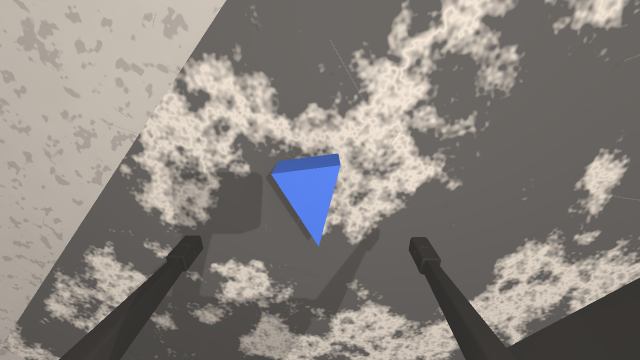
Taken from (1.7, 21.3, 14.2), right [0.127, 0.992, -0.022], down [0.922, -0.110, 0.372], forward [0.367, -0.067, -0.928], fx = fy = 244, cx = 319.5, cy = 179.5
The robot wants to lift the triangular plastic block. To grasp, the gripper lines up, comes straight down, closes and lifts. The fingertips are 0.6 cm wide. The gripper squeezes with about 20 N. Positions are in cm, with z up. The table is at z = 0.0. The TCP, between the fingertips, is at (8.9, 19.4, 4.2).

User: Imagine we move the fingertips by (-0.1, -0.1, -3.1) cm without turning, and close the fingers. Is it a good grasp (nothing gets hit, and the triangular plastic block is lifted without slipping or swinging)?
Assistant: Yes

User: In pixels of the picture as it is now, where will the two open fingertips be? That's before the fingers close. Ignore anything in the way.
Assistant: (223, 210) and (391, 211)

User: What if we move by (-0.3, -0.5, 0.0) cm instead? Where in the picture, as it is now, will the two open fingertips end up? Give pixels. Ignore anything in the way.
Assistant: (191, 238) and (399, 240)

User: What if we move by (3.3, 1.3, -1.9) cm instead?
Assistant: (252, 266) and (420, 268)

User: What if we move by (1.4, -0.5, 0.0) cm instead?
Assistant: (201, 265) and (399, 267)
